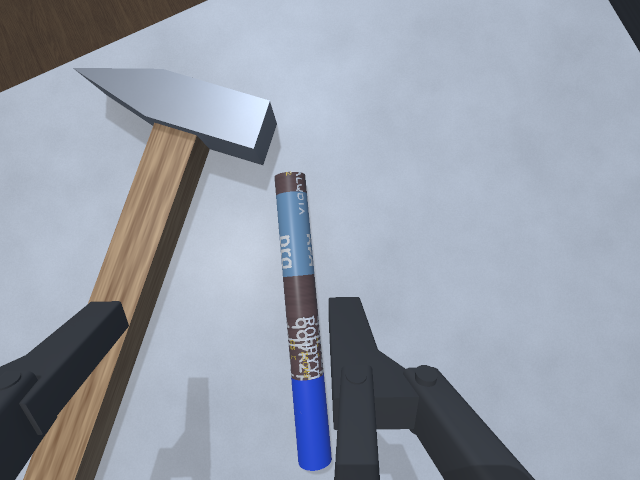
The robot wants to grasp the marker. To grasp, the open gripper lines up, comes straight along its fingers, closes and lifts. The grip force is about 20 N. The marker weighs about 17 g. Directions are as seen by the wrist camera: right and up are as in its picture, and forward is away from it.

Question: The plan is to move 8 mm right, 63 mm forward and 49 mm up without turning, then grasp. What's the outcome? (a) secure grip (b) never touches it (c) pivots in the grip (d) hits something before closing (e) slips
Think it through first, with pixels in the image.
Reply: Open fingertips: [215, 191] and [340, 189]
Their height above the table: 8 mm
Way in: clear.
The fingers overlap it by 12 mm from their tips.
Width at the pads: 16 mm
Once gripped, the pads press on it about 10° from head-on.
Weight: about 17 g
Center of mass: [302, 313]
The pads can hold that.
Answer: a

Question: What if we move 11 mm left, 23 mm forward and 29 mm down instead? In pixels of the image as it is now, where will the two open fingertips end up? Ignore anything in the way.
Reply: [131, 374] and [297, 371]
